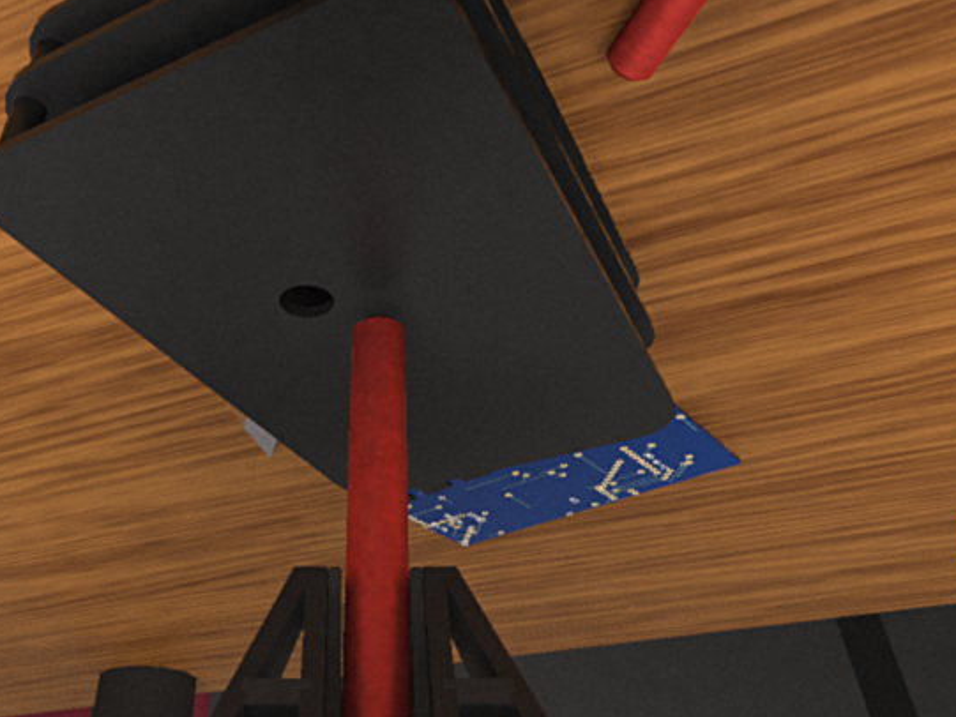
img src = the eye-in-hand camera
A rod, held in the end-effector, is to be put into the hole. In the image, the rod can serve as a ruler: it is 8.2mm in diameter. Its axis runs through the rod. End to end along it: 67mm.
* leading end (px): (378, 325)
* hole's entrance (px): (306, 301)
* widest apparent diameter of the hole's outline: 56 px
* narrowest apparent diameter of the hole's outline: 32 px
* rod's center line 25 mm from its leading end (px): (377, 477)
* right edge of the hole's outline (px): (334, 302)
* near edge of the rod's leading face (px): (379, 315)
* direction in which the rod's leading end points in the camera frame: [0.02, -0.74, 0.67]
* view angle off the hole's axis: 54°
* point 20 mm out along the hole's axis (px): (301, 415)
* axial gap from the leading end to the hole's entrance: 4.0 mm
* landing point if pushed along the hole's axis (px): (378, 303)

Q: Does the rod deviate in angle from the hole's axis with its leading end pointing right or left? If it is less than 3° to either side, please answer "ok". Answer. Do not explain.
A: ok
